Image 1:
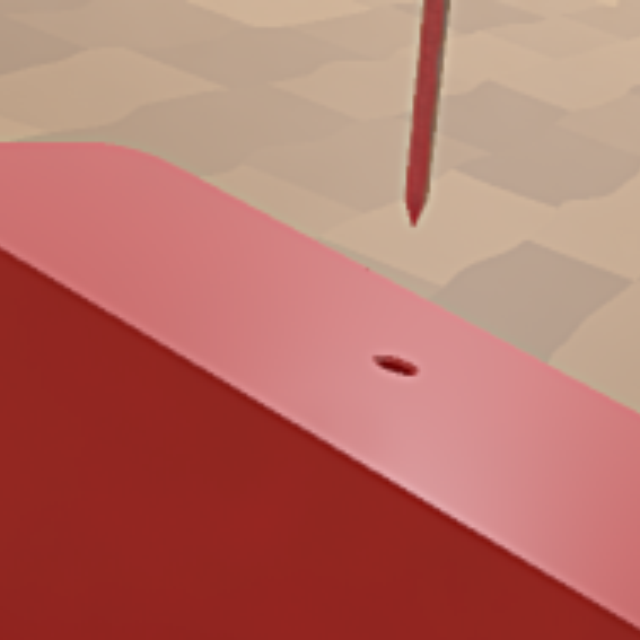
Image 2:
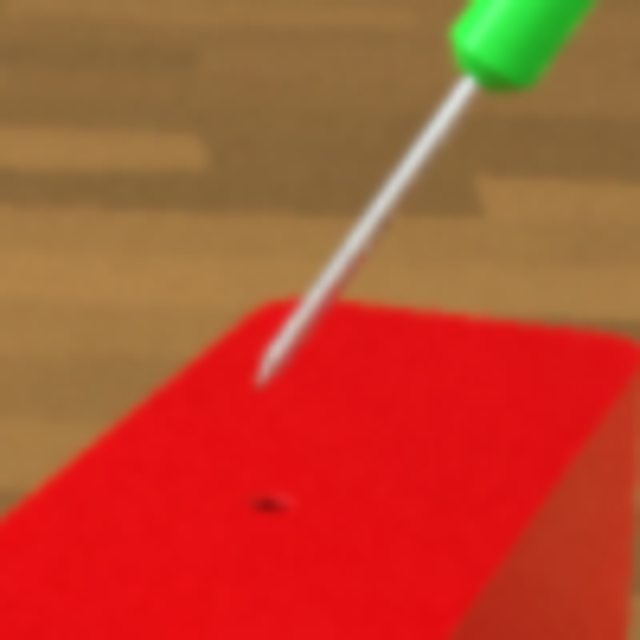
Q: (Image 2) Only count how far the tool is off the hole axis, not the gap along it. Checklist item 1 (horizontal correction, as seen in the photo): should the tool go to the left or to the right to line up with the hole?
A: Right

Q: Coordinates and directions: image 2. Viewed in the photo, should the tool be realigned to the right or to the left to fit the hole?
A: Right

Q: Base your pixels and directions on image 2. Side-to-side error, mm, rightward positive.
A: -1.4 mm

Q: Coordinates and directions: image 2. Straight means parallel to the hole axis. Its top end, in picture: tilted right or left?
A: right

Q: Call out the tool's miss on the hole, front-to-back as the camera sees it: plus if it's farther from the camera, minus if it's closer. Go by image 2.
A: -2.3 mm

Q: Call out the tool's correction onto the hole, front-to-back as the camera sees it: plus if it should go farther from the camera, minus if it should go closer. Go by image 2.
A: +2.3 mm
